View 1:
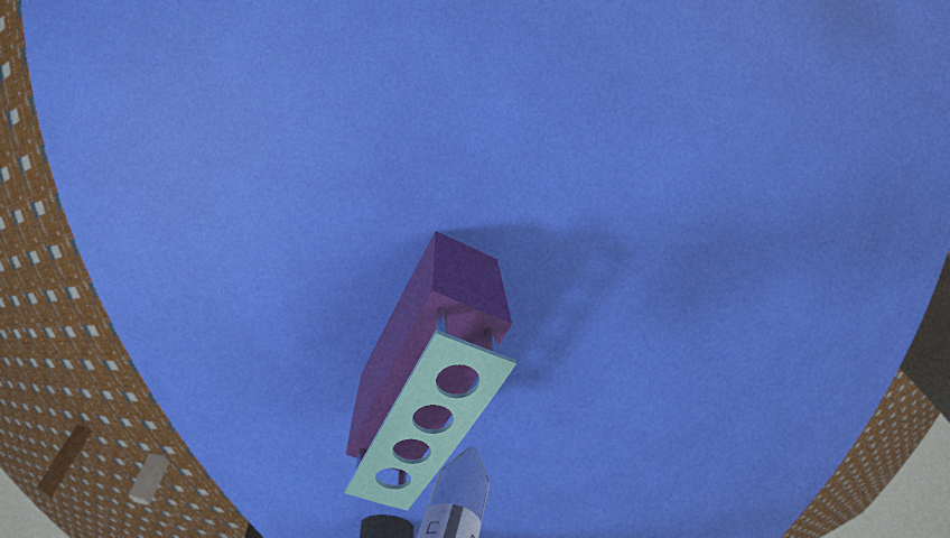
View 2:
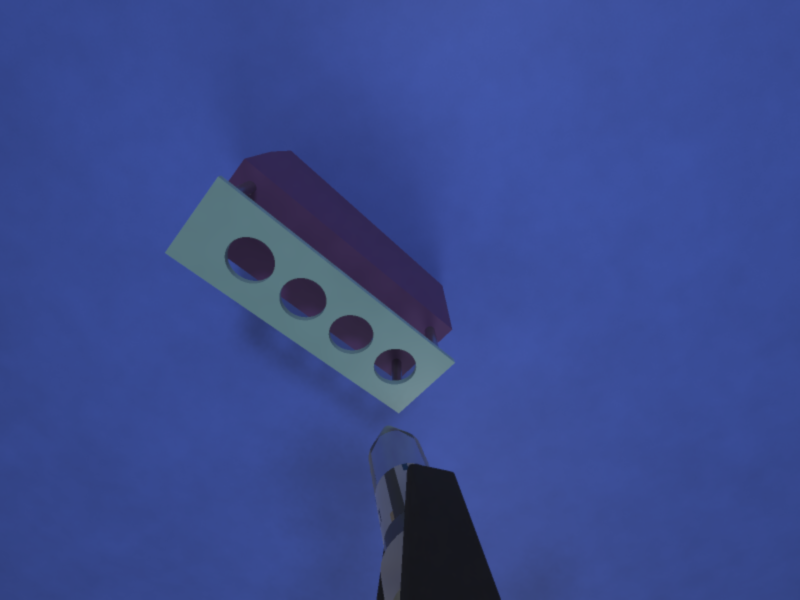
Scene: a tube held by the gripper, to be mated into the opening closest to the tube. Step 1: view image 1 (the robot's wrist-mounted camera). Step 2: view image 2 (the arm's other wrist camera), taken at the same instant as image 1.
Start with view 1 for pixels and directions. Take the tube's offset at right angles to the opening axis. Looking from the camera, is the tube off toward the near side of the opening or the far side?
Far side
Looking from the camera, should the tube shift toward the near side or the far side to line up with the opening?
Near side
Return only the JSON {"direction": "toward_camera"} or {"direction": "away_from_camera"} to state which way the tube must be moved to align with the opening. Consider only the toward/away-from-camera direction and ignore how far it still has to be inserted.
{"direction": "toward_camera"}
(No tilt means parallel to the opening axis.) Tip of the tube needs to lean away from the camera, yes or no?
No
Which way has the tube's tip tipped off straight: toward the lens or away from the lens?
Away from the lens, by 6.4°.
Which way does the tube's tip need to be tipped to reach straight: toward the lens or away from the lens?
Toward the lens, by 6.4°.
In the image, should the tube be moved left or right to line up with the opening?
Left
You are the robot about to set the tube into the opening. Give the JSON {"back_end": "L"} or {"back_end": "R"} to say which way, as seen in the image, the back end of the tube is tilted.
{"back_end": "L"}
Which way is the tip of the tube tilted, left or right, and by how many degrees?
Right, 15.2 degrees
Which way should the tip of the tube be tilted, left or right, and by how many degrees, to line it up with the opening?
Left, 15.2 degrees
